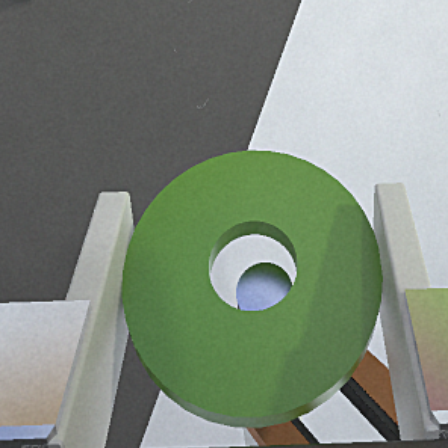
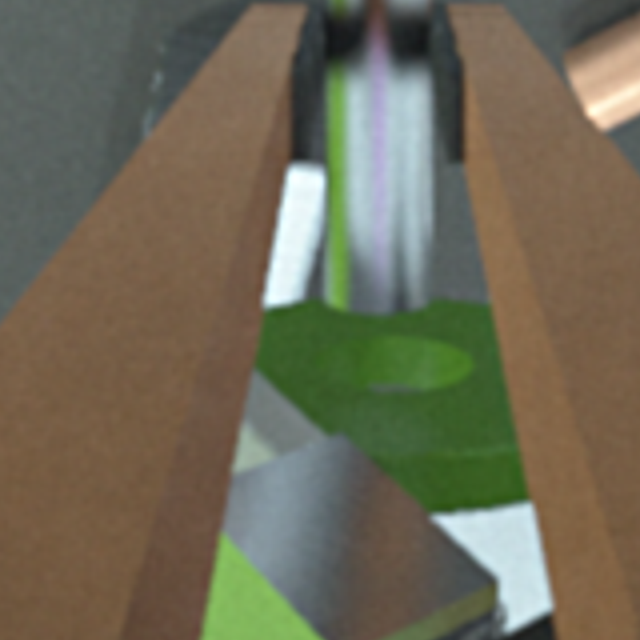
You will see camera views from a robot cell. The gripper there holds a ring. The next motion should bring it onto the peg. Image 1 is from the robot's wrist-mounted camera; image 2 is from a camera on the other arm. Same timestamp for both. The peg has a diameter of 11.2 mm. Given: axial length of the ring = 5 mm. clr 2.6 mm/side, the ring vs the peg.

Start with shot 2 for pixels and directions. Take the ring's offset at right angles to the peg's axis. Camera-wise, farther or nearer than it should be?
Farther
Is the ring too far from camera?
Yes
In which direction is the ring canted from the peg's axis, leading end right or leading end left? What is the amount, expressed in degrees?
Right, 1.0 degrees
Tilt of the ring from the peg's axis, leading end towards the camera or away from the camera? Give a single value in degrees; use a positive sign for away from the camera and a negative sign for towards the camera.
0.8
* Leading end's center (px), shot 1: x=253, y=277
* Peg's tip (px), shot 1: x=264, y=291
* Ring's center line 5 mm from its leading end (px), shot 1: x=253, y=264
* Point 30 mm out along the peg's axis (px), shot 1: x=259, y=210
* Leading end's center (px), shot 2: x=394, y=362
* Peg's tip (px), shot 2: x=378, y=296
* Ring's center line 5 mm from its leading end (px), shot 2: x=393, y=411
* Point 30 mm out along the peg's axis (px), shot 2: x=379, y=595
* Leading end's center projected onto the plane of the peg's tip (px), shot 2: x=394, y=293
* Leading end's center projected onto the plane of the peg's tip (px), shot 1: x=254, y=293
